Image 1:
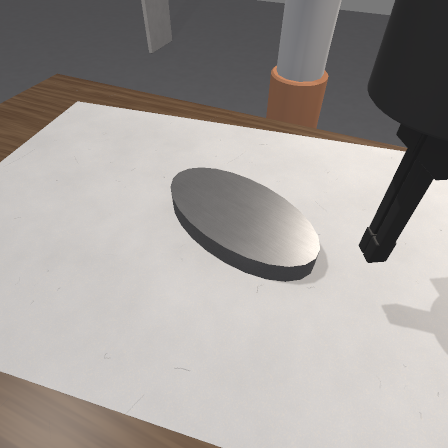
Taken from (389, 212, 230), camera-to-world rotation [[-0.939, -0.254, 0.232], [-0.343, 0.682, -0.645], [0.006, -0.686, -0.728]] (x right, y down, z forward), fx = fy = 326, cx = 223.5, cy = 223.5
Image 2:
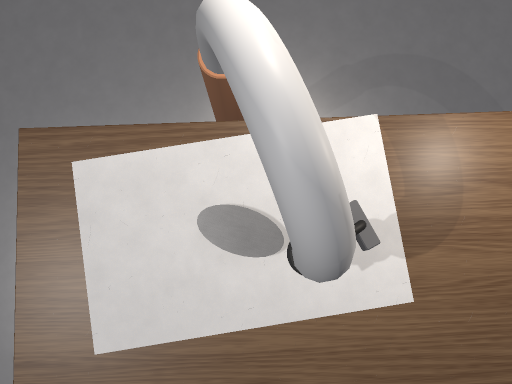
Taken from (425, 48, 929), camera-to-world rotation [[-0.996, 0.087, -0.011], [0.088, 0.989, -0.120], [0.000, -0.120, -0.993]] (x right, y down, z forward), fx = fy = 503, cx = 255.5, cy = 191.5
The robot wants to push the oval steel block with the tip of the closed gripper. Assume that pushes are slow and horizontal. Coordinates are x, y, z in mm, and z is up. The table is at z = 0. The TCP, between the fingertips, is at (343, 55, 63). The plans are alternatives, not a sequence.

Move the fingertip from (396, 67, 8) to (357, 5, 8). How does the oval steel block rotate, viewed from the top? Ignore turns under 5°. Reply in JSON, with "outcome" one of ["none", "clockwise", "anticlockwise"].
{"outcome": "anticlockwise"}

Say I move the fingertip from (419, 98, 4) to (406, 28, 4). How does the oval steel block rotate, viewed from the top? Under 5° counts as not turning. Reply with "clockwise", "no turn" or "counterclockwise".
counterclockwise

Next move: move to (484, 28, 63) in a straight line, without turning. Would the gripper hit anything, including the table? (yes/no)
no

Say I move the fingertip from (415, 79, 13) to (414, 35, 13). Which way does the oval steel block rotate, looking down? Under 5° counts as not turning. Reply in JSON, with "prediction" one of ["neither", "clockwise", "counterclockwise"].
{"prediction": "counterclockwise"}

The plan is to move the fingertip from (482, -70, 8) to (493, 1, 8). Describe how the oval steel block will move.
It slides, and turns counterclockwise by about 30° (seen from above).

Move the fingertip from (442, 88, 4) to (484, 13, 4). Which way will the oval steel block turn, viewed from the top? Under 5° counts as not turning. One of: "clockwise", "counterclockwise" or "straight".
clockwise

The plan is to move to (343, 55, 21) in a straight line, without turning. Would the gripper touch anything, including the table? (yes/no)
no

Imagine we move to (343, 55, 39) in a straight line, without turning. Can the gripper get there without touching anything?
Yes.

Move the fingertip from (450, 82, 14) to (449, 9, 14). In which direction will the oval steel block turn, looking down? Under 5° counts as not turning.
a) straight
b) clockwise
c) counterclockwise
a

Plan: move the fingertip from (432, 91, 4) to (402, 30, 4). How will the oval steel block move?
It slides, and turns counterclockwise by about 20° (seen from above).

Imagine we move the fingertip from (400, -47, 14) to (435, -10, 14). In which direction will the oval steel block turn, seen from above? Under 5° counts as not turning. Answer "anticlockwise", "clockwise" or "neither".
neither
